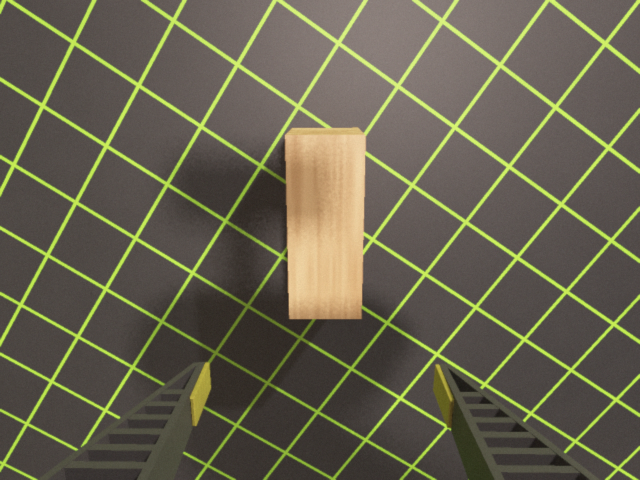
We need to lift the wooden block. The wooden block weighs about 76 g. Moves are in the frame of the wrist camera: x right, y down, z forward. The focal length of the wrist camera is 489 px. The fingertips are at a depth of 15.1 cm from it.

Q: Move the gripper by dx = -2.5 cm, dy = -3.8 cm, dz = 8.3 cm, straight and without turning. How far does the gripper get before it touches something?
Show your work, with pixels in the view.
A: Path of the gripper's tip: (321, 376) to (270, 248)
Height above the table: 11.7 cm to 2.6 cm
After 7.4 cm, a finger hits the wooden block at (356, 277).
Answer: About 7.4 cm

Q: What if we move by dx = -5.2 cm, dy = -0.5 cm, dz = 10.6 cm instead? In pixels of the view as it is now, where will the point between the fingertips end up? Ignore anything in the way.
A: (222, 310)

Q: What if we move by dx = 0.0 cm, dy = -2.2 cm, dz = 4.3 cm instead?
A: (321, 291)

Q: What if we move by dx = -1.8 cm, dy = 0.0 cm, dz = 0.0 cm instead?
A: (264, 376)

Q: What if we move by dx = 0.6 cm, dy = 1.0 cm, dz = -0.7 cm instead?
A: (341, 416)
